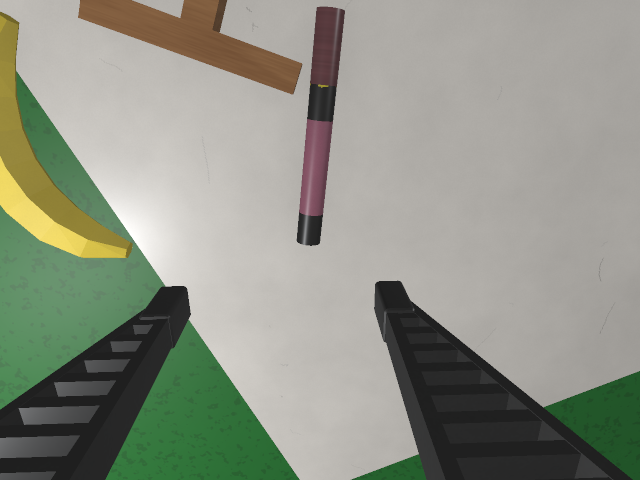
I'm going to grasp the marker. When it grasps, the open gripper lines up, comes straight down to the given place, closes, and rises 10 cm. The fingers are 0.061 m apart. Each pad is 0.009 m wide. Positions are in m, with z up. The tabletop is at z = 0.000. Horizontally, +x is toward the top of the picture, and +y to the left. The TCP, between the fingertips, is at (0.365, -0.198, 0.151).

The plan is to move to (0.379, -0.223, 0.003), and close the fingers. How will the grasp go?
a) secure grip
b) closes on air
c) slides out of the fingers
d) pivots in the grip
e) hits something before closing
a
